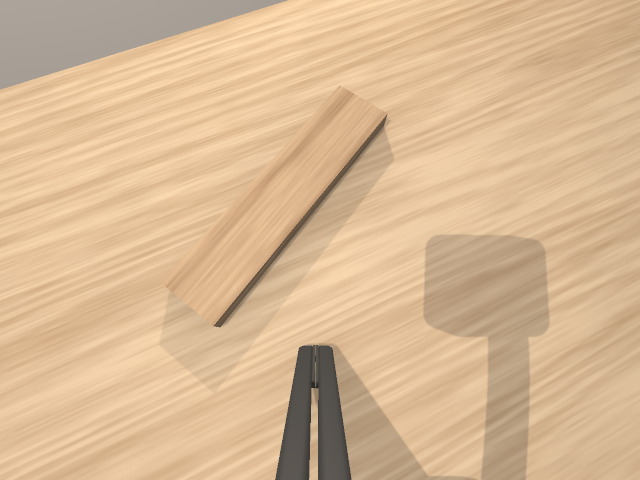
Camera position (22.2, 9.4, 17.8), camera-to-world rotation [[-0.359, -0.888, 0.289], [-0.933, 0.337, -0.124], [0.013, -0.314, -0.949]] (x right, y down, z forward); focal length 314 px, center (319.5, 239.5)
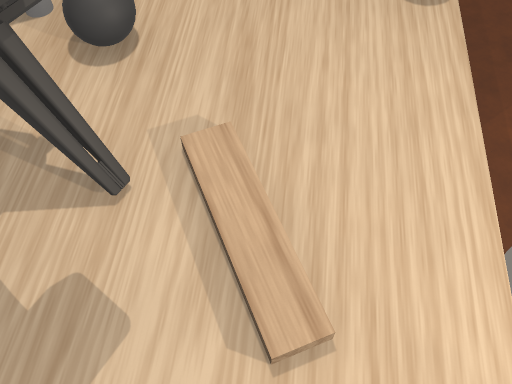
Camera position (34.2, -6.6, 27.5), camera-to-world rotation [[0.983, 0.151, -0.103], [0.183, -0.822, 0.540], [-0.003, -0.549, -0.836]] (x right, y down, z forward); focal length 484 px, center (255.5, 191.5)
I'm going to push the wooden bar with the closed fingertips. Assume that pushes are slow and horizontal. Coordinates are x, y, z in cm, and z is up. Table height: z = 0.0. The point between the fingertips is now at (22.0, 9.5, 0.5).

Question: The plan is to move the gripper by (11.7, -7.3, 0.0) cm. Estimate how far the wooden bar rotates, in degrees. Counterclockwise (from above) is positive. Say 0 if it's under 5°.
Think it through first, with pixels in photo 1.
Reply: The push goes from (315, 348) to (355, 129).
In photo 1, it goes mostly up.
The center of mass is at (286, 194).
The push's line passes right of the center of mass.
Pushing up, right of the center of mass, turns it counterclockwise.
Answer: 10
